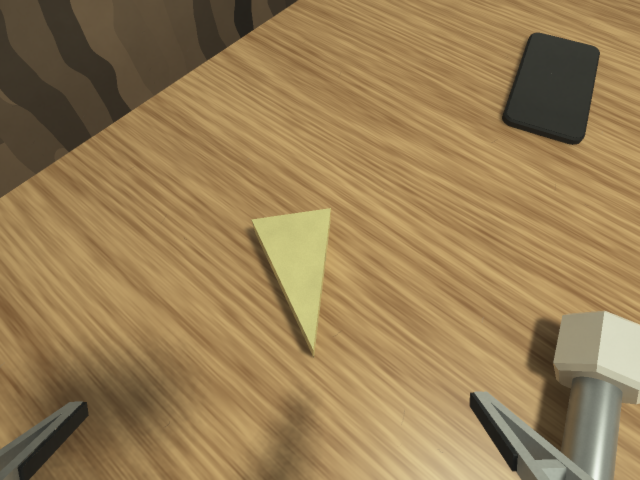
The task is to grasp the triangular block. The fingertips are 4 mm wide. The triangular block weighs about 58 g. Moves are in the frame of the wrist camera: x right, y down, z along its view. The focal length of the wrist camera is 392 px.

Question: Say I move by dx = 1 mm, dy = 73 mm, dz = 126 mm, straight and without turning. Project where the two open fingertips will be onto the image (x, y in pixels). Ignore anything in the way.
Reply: [212, 438] and [391, 434]

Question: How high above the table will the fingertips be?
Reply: -4 mm

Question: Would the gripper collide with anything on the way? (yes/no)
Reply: yes

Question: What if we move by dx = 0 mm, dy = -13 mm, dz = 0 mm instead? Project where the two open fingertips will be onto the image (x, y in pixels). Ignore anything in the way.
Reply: [88, 364] and [469, 355]

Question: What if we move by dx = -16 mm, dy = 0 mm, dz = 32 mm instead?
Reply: [94, 369] and [391, 362]

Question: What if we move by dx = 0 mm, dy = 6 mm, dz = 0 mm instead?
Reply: [88, 430] and [469, 420]
